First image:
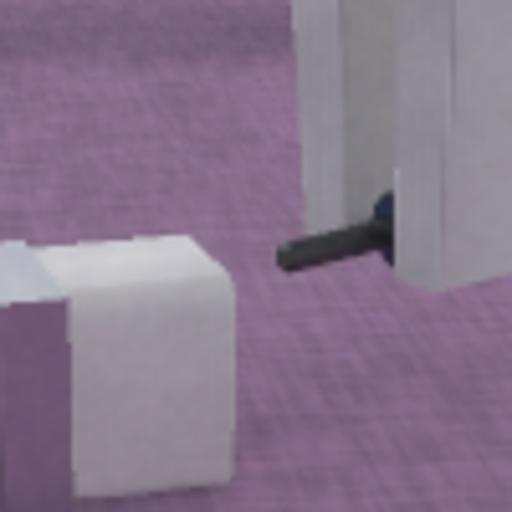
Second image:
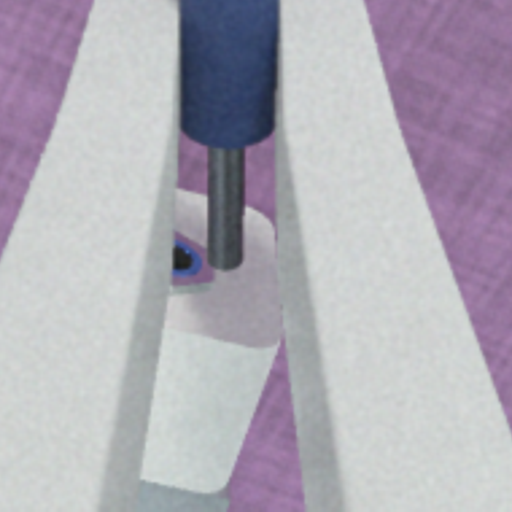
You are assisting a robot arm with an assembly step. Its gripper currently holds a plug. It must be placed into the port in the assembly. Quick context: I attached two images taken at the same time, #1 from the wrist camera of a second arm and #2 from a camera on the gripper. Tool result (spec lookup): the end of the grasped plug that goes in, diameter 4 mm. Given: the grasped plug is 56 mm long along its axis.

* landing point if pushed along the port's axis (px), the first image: [221, 264]
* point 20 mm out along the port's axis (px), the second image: [223, 111]
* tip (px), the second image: [225, 263]
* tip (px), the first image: [282, 259]
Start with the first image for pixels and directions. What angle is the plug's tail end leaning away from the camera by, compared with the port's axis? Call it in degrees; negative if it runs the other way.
+15
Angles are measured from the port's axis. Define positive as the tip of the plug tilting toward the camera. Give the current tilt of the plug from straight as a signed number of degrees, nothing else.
15
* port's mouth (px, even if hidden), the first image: [211, 335]
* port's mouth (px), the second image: [173, 257]
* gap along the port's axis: 8 mm
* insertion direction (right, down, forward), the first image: [-0.96, 0.13, -0.24]
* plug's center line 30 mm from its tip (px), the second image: [229, 21]
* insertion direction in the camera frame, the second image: [-0.29, 0.90, 0.33]
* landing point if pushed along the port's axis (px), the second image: [204, 321]
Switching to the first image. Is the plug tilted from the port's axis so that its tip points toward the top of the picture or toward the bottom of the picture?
down
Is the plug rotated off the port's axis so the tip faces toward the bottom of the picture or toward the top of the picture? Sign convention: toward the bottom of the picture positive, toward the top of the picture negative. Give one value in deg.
+7
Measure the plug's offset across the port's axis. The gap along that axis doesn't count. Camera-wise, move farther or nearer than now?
Farther
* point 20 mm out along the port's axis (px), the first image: [358, 320]
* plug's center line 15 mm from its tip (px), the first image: [377, 235]
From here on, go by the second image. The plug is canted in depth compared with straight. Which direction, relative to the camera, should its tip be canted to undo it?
Toward the camera
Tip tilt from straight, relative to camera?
5° away from the camera.
